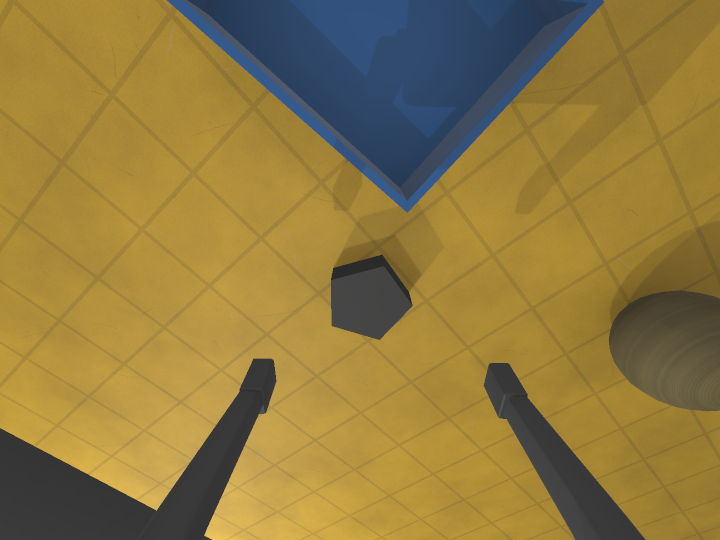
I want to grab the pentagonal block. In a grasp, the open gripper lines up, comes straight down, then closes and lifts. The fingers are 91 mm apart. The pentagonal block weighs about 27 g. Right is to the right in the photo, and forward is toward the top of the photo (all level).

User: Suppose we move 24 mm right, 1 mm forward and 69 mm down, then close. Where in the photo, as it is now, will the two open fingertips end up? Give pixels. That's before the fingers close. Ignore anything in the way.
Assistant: [340, 290] and [485, 293]

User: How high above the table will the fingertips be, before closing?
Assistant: 6 mm

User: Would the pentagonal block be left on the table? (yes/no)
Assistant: yes
